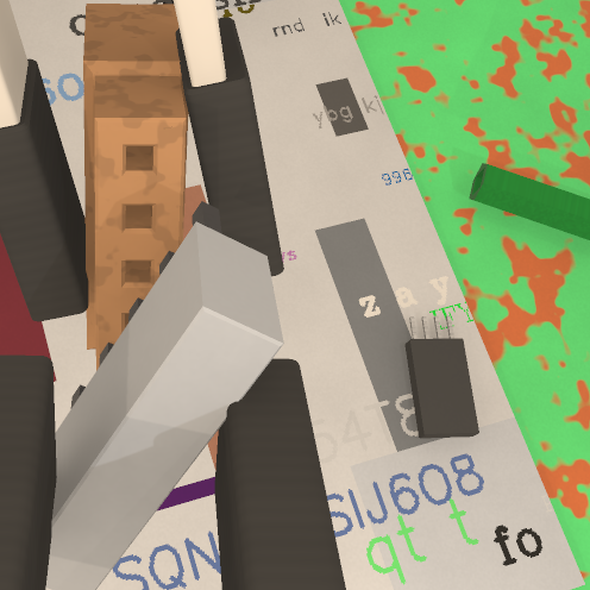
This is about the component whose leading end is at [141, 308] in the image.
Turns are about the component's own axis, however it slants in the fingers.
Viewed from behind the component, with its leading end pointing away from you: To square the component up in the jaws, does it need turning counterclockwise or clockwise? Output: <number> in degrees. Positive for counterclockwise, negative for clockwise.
28
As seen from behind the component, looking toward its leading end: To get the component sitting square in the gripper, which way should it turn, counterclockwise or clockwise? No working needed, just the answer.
counterclockwise
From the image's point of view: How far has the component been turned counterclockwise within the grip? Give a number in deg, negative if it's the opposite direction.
-28
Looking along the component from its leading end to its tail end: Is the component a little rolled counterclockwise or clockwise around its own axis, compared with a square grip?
counterclockwise
